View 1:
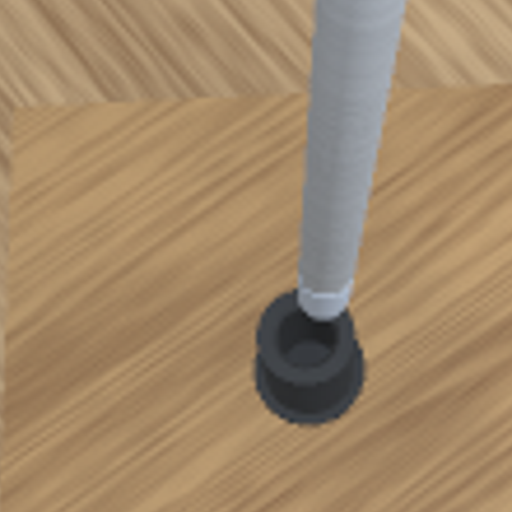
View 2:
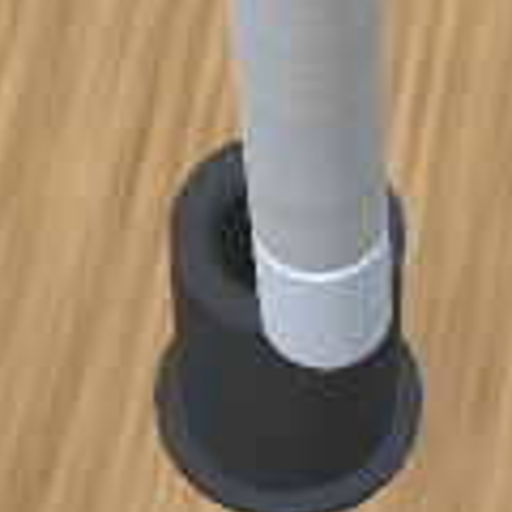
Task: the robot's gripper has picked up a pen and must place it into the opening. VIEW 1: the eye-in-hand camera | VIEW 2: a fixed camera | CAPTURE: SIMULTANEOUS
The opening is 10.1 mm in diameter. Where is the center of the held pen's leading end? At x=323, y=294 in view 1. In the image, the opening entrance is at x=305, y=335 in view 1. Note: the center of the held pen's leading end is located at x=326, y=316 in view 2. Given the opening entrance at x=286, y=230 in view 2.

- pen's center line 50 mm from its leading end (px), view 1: x=335, y=196
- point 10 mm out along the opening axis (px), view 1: x=304, y=320
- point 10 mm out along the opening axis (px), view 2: x=285, y=156
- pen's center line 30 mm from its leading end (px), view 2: x=311, y=94
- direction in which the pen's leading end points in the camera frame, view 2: [0.01, 0.38, 0.92]
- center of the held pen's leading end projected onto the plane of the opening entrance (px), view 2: x=326, y=318
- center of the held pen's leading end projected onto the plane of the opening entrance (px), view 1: x=323, y=295
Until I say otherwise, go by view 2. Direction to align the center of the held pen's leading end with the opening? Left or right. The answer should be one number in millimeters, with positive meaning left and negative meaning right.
2.9
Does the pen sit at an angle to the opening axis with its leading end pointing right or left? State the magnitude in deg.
right, 2°
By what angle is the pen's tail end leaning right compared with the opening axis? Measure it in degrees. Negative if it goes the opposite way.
-2
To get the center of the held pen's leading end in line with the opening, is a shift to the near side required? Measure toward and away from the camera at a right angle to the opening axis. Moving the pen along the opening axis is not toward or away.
no
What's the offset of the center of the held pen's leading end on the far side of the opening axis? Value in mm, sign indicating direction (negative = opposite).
-7.2
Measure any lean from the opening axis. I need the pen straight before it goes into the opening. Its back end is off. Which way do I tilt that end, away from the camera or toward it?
Away from the camera.
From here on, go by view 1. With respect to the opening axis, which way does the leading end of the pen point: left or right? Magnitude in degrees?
left, 3°
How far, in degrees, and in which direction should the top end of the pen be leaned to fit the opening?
3° to the left
